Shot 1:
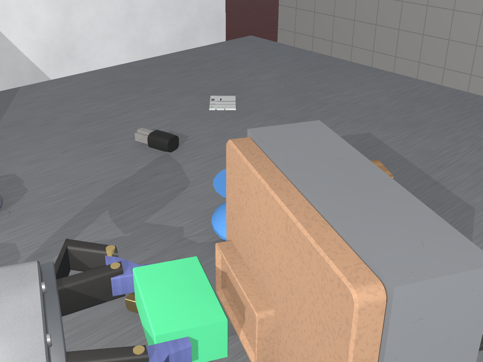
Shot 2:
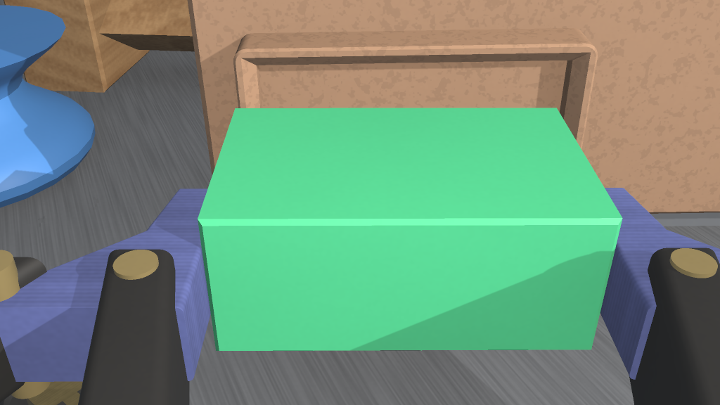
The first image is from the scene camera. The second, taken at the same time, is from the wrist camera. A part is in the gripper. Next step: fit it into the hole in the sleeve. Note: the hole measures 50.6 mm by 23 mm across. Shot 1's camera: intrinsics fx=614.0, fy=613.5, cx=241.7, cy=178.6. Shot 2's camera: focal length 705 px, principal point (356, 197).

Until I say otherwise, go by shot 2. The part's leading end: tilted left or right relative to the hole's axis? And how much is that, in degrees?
0°
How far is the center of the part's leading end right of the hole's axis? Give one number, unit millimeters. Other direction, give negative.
-3.8
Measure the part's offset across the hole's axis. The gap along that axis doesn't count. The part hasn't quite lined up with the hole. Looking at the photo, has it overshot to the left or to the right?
It has overshot to the left.
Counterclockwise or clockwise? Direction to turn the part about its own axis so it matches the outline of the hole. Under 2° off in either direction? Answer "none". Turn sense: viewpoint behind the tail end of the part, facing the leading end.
none
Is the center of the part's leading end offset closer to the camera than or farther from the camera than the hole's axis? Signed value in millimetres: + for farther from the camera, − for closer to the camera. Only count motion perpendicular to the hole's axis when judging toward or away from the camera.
+0.6
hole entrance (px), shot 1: (233, 302)
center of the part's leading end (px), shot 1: (212, 303)
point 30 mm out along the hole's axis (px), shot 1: (168, 316)
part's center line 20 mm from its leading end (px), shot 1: (168, 312)
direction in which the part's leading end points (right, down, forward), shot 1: [0.94, -0.14, 0.30]
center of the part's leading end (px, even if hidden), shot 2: (393, 165)
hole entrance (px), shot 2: (413, 133)
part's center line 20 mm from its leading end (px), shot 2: (401, 238)
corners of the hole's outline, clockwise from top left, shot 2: (254, 69), (576, 64), (556, 189), (266, 194)
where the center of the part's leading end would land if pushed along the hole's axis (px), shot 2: (391, 139)
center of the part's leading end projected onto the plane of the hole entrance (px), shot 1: (231, 299)
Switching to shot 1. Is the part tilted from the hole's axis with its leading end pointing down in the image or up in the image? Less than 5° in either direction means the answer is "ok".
ok
